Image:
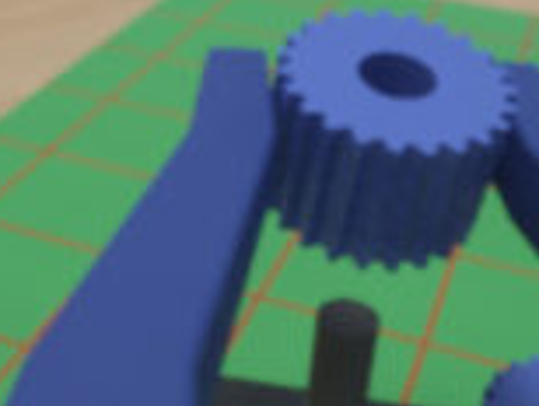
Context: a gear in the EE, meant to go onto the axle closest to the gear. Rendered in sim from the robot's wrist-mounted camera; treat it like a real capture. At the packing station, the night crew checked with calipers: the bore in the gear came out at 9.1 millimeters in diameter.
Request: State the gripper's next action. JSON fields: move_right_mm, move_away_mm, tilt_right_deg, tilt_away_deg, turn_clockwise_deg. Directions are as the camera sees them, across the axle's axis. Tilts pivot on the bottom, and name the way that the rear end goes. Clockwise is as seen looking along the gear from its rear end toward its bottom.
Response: {"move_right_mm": 0.0, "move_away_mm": 0.2, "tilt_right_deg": -5, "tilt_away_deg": 11, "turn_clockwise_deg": 0}
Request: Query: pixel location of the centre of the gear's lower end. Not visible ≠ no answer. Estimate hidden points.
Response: (366, 191)
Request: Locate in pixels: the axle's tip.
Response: (348, 317)
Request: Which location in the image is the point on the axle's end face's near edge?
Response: (345, 337)
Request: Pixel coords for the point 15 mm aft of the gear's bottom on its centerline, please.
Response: (391, 94)
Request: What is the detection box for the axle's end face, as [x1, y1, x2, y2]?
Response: [316, 298, 380, 337]
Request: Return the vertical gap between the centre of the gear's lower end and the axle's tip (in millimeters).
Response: 19.2 mm
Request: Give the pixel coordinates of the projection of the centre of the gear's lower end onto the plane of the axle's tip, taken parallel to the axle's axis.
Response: (347, 317)
